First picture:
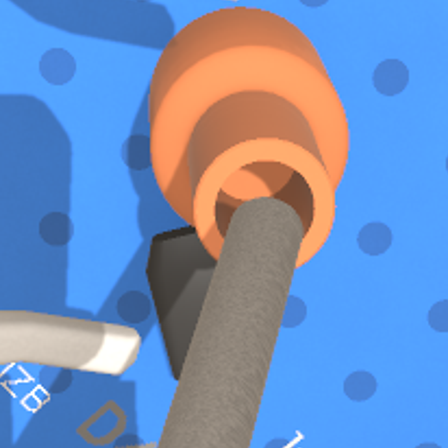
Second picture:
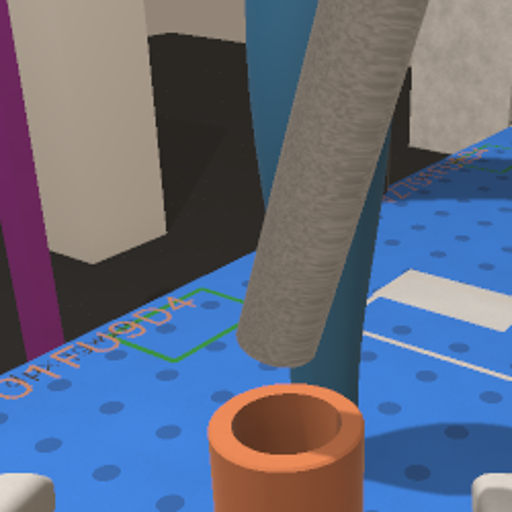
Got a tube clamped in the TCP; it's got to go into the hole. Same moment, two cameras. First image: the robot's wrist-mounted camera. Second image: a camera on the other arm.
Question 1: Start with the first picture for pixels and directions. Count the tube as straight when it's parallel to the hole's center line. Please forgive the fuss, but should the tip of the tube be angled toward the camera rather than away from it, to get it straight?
No

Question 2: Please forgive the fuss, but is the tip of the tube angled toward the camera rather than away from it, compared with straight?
Yes

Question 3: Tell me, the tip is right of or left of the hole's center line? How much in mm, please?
Left, 0.4 mm

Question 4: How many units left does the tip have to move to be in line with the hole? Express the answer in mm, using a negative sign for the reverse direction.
-0.4

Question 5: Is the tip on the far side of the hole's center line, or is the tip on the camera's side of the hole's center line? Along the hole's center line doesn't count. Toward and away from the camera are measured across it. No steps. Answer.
Camera's side

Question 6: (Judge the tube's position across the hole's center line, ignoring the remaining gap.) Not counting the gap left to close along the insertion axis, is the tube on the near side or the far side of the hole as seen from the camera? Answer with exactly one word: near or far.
near

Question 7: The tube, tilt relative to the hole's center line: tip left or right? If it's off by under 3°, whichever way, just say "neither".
Right

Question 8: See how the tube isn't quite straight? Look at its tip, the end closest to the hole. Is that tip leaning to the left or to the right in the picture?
Right

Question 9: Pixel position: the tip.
(266, 230)

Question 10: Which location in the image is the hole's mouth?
(264, 210)

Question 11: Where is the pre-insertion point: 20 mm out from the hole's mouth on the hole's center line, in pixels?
(274, 253)

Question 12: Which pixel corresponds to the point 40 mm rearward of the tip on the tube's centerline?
(218, 395)

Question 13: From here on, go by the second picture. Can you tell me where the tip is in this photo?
(276, 340)

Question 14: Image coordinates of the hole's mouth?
(286, 422)

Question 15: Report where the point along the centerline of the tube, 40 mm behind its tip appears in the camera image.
(362, 40)

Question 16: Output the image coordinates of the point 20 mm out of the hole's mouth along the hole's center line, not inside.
(282, 289)

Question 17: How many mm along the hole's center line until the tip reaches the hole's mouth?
13.1 mm

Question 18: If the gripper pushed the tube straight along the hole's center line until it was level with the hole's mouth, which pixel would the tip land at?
(279, 426)

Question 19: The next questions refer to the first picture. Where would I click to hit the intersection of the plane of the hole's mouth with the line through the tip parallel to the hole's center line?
(260, 203)
